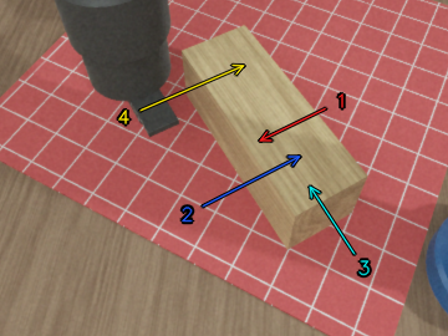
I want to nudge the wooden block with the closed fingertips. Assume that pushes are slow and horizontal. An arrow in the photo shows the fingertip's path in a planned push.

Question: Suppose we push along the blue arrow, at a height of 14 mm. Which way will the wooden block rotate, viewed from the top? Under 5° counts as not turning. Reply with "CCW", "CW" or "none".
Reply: CCW
